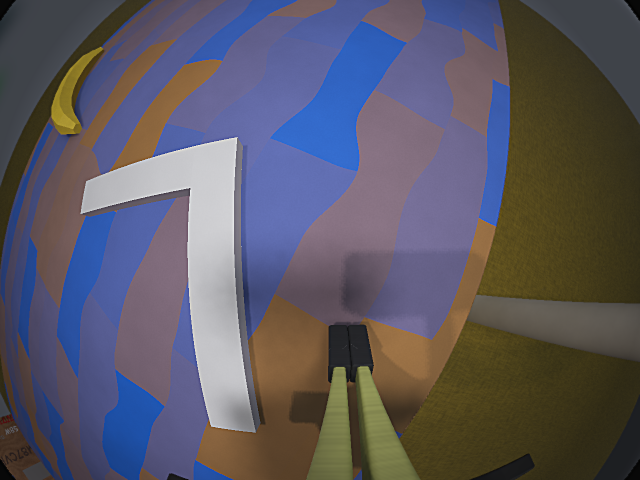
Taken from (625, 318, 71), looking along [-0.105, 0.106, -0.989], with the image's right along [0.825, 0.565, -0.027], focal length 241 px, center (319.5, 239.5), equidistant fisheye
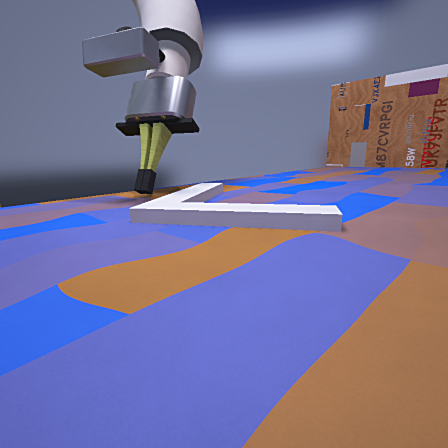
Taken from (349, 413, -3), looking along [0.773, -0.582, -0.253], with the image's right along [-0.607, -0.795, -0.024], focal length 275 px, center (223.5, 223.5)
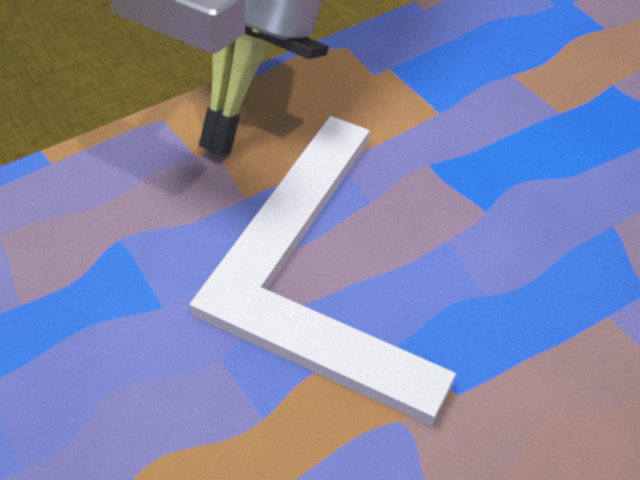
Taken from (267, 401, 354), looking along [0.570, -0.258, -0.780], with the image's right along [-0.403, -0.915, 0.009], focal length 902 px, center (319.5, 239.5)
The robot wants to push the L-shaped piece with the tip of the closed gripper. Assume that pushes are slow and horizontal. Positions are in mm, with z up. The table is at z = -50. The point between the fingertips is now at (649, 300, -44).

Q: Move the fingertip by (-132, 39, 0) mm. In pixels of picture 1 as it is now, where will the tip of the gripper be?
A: (199, 140)

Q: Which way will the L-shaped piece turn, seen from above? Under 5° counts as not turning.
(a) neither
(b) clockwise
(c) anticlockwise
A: c
